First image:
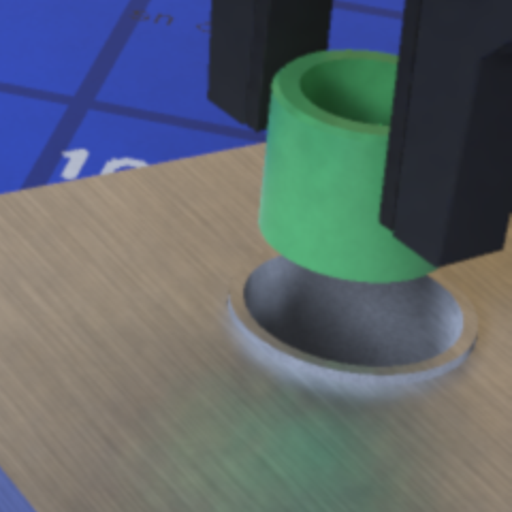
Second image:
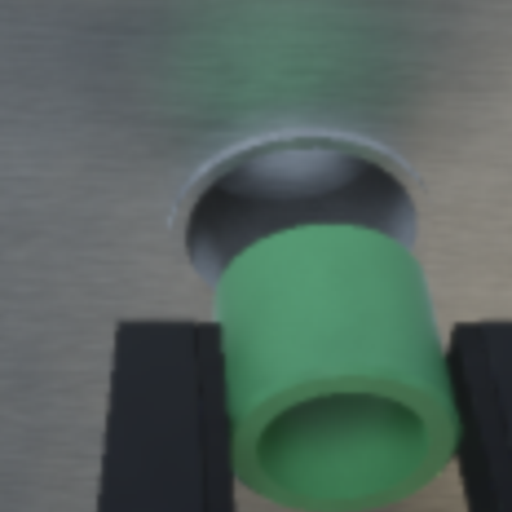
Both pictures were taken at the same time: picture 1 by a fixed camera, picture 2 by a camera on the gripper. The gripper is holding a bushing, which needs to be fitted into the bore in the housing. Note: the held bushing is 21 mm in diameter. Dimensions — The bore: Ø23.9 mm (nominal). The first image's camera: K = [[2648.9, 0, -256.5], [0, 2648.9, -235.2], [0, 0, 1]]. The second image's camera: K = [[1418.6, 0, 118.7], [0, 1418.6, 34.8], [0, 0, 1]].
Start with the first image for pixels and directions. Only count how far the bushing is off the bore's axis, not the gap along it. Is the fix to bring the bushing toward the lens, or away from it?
Toward the lens, 0.8 mm.
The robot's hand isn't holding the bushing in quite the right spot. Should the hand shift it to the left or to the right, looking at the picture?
It should shift it to the right.
